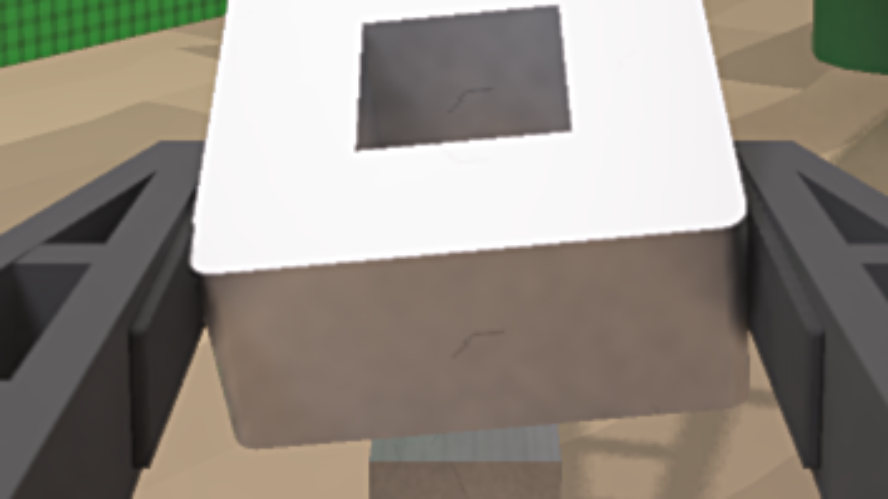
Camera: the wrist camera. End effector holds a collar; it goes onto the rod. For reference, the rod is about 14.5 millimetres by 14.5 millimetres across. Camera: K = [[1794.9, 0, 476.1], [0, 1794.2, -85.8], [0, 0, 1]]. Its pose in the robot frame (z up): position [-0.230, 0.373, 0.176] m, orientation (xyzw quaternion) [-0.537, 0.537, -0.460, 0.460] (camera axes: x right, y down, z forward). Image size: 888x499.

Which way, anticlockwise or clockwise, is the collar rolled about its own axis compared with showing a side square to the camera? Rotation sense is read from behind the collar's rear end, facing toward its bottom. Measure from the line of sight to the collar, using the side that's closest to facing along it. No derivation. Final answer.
Clockwise

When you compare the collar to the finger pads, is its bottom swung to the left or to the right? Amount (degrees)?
Right, 6°

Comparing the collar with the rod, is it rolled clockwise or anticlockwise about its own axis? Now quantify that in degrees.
0°

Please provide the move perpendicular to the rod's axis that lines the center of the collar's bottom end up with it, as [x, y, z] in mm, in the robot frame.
[-1.0, 1.6, 0.0]

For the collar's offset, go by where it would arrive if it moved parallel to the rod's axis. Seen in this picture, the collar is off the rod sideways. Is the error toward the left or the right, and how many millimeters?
Toward the right, 1.6 mm

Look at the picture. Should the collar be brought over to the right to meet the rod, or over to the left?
left

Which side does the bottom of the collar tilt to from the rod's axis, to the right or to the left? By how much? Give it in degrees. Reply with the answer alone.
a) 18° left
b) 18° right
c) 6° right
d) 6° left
c

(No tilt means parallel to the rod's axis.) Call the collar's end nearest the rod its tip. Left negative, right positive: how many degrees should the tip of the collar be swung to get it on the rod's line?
-6°

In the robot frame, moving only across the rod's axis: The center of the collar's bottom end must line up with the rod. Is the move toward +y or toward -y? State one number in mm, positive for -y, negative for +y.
-1.6

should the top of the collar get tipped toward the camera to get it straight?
no

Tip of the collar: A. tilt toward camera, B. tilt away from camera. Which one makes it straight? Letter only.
A

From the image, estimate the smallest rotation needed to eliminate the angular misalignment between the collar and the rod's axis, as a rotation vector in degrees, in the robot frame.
[6, 24, 0]
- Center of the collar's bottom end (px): (485, 248)
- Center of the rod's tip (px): (465, 419)
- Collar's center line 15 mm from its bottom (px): (465, 101)
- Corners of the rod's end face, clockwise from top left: (379, 381), (553, 381), (561, 460), (368, 460)
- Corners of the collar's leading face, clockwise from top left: (271, 120), (690, 82), (754, 409), (232, 454)
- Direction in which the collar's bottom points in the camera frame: [0.10, 0.83, 0.54]
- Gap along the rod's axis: 13.8 mm
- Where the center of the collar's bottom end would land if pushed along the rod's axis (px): (485, 413)
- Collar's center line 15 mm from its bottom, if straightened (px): (485, 63)
